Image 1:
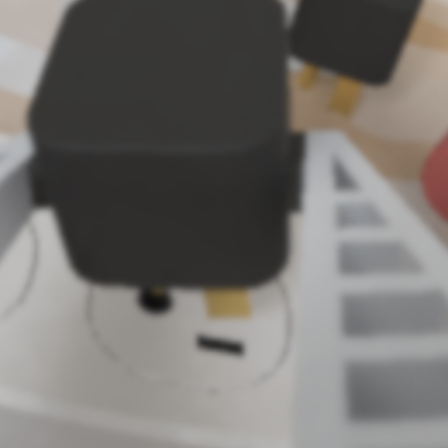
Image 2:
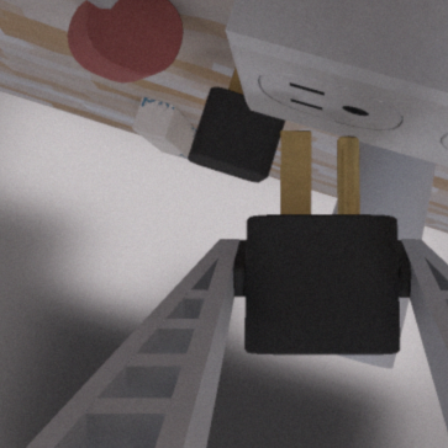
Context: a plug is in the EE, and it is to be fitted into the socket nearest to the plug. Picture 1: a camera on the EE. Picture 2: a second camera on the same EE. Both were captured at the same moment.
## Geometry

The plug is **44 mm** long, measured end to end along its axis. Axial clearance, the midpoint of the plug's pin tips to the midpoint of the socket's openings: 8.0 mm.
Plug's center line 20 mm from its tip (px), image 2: (320, 231)
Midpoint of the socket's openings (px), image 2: (329, 103)
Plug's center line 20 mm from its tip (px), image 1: (183, 192)
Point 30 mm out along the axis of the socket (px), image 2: (289, 236)
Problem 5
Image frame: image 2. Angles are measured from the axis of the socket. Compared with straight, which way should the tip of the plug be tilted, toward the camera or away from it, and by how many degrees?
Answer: Toward the camera, 1.6°
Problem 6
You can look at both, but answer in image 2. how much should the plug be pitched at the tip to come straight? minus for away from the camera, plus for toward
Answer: +1.6°
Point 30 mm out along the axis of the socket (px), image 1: (230, 181)
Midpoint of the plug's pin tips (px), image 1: (198, 281)
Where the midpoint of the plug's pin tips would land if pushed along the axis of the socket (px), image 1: (189, 310)
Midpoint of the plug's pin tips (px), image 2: (320, 137)
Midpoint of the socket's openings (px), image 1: (191, 307)
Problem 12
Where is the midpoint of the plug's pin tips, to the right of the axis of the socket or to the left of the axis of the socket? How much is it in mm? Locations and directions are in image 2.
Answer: Right, 0.2 mm
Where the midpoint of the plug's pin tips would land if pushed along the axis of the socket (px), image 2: (330, 103)
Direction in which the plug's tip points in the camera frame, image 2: [0.00, -0.98, 0.19]
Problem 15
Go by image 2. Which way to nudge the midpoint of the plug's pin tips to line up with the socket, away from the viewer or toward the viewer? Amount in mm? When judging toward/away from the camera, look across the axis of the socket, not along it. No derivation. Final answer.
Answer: Away, 0.8 mm
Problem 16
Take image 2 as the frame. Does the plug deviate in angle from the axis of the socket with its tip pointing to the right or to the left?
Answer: Left
